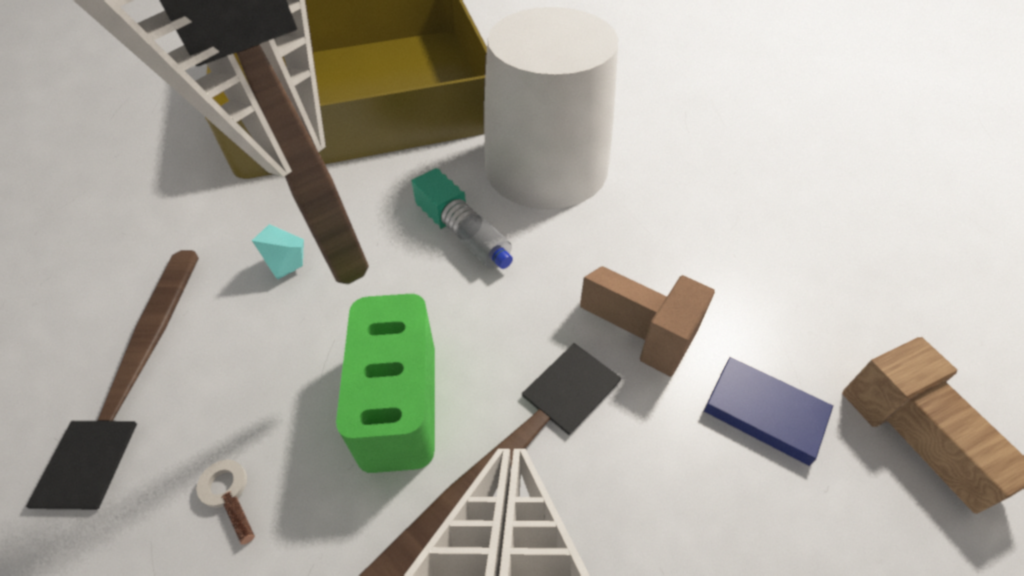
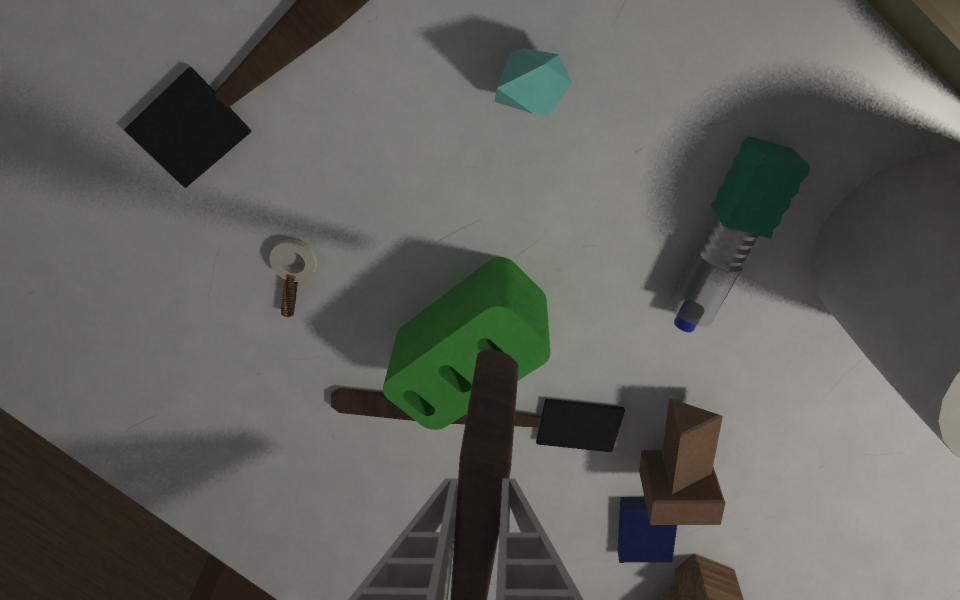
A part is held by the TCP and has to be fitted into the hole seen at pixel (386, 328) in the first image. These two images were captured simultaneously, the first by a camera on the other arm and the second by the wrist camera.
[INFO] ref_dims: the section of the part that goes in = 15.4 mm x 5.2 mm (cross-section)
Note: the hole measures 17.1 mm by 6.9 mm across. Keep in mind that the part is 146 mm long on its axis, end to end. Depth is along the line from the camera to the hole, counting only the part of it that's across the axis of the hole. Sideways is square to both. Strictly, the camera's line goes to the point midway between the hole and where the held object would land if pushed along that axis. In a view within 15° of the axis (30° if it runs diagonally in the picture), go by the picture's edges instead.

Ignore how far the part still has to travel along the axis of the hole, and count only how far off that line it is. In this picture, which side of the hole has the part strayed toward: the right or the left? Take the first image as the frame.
It has strayed toward the left.

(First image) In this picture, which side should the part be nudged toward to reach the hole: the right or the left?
It should be nudged toward the right.

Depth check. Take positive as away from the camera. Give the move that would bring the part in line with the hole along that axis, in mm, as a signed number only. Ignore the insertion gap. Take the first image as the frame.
-15.1

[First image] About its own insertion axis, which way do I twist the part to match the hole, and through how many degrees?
Clockwise, through 29 degrees.

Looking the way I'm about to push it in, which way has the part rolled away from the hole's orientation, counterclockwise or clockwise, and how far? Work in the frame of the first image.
Counterclockwise, 29°.

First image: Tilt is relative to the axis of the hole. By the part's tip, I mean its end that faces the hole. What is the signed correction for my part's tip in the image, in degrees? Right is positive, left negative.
-4°

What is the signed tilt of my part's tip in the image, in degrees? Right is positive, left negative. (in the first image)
4°

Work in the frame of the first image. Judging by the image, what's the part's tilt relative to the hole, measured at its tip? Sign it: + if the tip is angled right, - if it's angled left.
4°

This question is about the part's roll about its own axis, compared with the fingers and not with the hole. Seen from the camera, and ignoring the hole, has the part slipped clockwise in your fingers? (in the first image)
Yes
